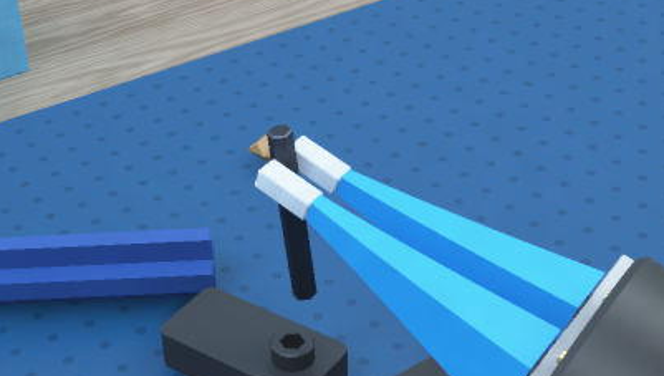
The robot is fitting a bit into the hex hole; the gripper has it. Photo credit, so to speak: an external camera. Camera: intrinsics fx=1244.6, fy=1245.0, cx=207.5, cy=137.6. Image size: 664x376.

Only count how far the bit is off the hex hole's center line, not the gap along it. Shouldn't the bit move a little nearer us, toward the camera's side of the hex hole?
Yes

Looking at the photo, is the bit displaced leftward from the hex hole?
No

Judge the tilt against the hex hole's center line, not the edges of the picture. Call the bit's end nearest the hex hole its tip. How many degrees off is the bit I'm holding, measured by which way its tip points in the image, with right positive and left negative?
5°
